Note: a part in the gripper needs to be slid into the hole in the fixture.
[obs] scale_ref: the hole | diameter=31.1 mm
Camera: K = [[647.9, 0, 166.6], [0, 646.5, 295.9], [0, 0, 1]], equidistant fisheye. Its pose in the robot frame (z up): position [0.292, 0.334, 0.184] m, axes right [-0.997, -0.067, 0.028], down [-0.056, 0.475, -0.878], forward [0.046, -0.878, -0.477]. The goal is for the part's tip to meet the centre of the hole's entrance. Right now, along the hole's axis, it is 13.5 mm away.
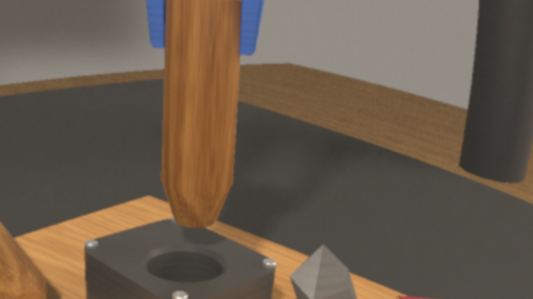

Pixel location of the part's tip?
(194, 220)

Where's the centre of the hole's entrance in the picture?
(184, 262)

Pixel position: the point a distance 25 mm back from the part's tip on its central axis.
(197, 162)

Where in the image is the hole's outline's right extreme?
(222, 264)

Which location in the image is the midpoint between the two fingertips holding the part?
(202, 50)

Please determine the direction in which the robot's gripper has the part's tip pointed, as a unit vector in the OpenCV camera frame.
[-0.03, 0.88, 0.48]

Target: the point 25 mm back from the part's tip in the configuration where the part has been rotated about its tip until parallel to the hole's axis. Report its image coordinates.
(197, 162)

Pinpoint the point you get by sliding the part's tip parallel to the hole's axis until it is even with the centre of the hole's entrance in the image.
(193, 249)

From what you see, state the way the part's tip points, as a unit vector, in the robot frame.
[0.00, 0.00, -1.00]

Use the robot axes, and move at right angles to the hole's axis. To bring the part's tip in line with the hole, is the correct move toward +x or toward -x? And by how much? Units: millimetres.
3.1 mm +x

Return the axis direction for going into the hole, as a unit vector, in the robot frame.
[0.00, 0.00, -1.00]

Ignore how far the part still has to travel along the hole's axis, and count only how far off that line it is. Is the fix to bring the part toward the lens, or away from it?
Toward the lens, 13.6 mm.

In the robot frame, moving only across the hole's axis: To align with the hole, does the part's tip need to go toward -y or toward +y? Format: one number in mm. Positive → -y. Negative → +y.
-13.7
